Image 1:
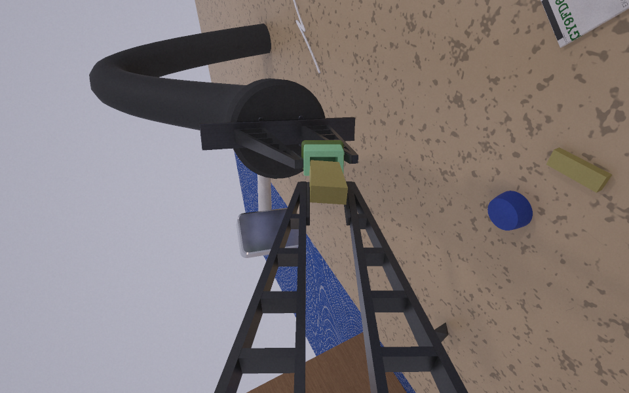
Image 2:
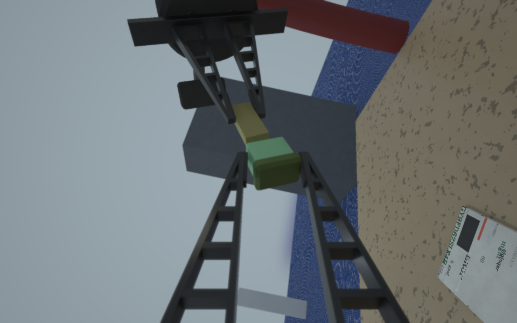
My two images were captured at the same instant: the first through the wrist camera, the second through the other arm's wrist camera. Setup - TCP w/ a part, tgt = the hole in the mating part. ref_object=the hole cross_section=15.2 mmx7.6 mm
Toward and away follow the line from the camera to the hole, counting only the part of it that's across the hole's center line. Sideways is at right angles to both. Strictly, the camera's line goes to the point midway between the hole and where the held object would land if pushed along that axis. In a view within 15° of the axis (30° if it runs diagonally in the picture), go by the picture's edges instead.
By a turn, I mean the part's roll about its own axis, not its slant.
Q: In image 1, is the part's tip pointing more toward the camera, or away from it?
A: Away
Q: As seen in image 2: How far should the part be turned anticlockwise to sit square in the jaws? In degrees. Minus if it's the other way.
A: -4
